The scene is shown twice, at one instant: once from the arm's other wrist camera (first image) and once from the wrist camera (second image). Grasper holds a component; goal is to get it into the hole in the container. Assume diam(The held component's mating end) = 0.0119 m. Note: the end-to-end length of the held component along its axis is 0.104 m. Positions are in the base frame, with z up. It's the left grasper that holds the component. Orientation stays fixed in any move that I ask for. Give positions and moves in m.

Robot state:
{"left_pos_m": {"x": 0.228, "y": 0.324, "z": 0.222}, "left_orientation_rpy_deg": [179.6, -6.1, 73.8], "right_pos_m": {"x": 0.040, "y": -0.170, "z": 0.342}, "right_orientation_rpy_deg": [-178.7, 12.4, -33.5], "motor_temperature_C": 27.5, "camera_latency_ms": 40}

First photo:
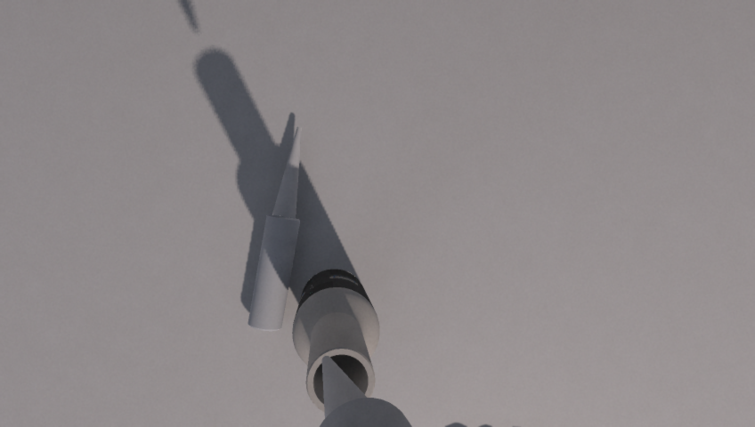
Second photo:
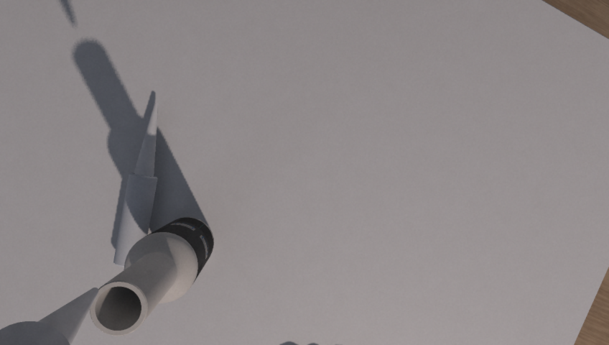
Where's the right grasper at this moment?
{"x": 0.040, "y": -0.170, "z": 0.342}
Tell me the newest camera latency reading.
40 ms
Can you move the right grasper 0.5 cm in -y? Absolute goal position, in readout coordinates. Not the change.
{"x": 0.040, "y": -0.175, "z": 0.342}
